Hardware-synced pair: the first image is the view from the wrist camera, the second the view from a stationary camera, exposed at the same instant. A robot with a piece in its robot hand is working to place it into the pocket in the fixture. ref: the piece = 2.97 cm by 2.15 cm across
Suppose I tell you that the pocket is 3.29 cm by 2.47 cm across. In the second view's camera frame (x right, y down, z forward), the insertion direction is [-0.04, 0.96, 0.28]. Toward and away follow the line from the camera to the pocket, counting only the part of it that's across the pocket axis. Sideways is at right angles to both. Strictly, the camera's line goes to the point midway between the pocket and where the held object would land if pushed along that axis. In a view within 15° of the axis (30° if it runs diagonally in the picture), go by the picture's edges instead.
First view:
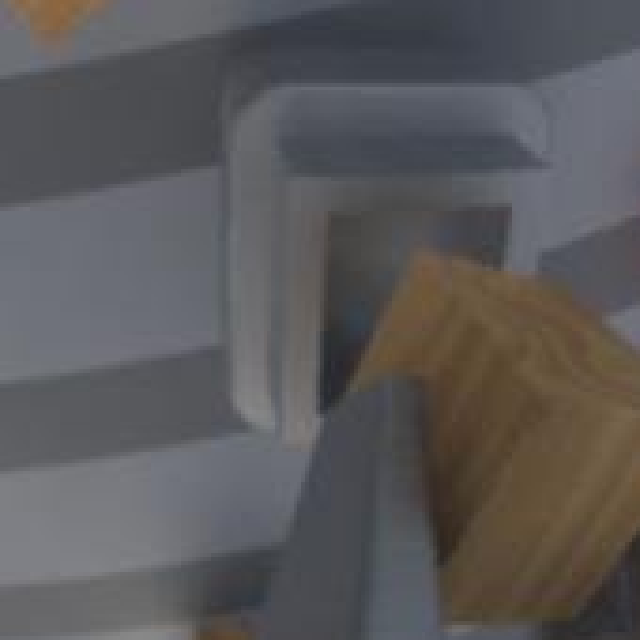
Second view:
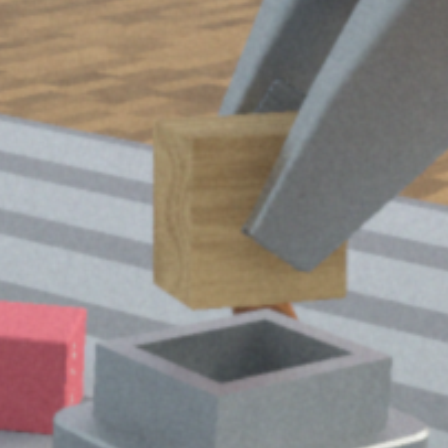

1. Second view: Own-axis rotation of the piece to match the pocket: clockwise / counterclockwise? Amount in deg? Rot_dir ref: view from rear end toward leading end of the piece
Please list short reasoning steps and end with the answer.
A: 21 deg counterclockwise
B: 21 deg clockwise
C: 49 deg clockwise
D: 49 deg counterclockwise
Across its leading end, its midline runs from [171, 297] to [323, 285]
Matched to the pocket, that would run from [186, 303] to [307, 279]
So it's rolled about 21° clockwise
Answer: A

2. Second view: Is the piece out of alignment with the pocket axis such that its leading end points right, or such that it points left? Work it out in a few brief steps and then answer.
Leading end at [248, 291]
30 mm back along its center line: [249, 130]
If it were straight, that would be at [258, 132]
The difference has a component of 8.6 px left
At about 5.56 px/mm, that's 8.6 / 5.56 = 1.5 mm
Its rear end leans asin(1.5 / 30) = 3° that way, so its leading end points right
Answer: Right

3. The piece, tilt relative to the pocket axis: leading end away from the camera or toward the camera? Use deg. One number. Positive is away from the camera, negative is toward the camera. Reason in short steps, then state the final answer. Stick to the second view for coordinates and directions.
Leading end at [248, 291]
30 mm back along its center line: [249, 130]
If it were straight, that would be at [258, 132]
The difference has a component of 1.7 px away from the camera
At about 1.19 px/mm, that's 1.7 / 1.19 = 1.4 mm
Its rear end leans asin(1.4 / 30) = 3° that way, so its leading end points toward the camera
Answer: -3

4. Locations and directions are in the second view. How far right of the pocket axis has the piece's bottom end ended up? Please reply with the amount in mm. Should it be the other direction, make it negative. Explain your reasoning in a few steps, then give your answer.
Leading end at [248, 291], pocket at [244, 349]
Gap along the axis ≈ 11.2 mm
Pushed straight in, it lands at [244, 348]
Its miss has a component of 0.2 px right
Scale that way ≈ 5.43 px/mm
Offset = 0.2 / 5.43 = 0.0 mm
Answer: 0.0

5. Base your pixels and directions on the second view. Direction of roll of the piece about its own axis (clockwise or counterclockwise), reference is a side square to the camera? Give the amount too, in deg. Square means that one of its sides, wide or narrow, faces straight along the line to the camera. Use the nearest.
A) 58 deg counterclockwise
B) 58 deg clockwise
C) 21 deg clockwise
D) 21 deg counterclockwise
D
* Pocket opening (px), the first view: [412, 317]
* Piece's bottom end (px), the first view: [441, 365]
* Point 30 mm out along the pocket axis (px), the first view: [492, 457]
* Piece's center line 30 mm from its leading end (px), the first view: [557, 521]
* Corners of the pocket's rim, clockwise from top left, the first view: [327, 213], [512, 204], [485, 399], [317, 416]
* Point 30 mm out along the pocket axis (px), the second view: [254, 193]
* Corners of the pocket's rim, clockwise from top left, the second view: [132, 346], [265, 318], [355, 353], [221, 383]
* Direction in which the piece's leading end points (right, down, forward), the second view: [0.01, 0.97, 0.23]
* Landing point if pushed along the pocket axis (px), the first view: [415, 320]
